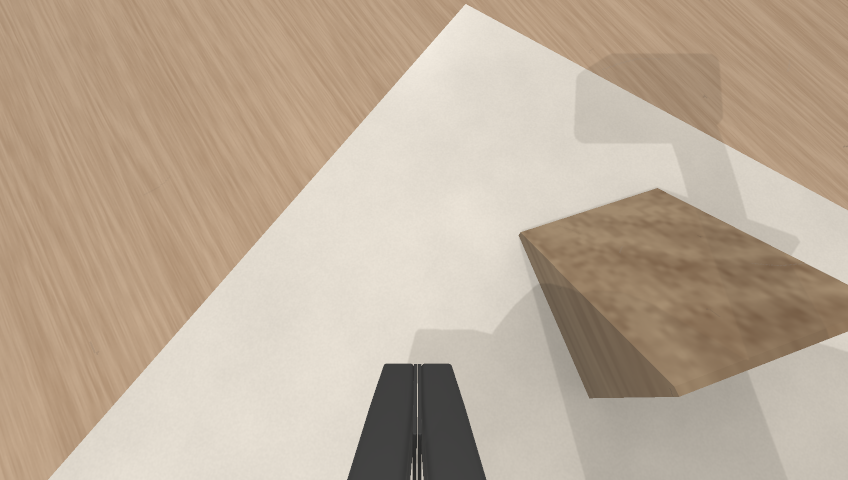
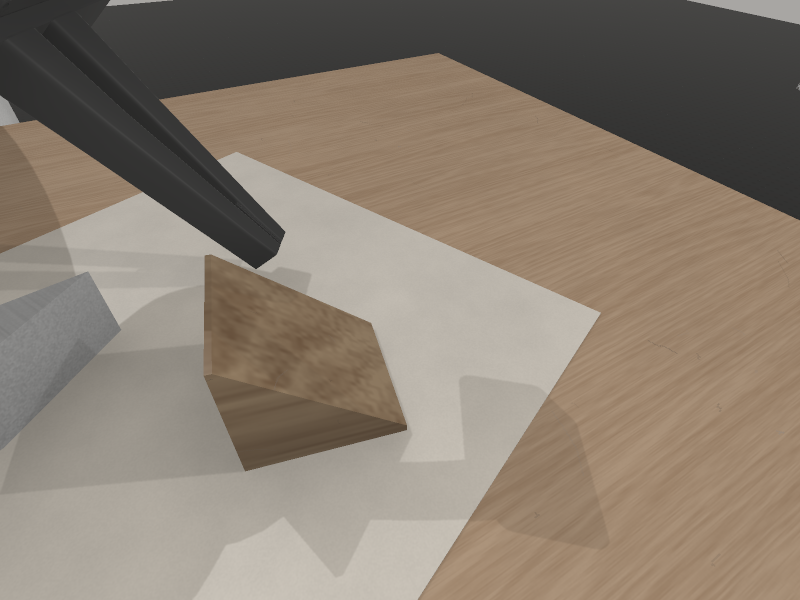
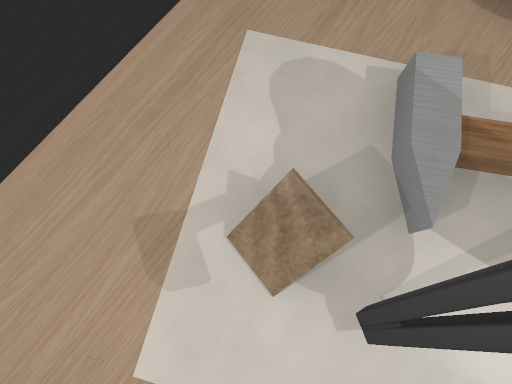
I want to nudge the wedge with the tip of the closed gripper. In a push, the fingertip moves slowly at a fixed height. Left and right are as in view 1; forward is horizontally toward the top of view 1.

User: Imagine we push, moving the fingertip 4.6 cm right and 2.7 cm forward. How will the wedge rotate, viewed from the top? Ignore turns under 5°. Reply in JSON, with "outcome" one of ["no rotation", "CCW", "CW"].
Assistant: {"outcome": "CW"}

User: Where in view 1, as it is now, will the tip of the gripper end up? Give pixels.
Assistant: (575, 290)

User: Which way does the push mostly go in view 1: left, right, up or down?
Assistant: right

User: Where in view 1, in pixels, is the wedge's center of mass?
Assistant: (662, 299)

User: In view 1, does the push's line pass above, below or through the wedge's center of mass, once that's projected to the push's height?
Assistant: Above it
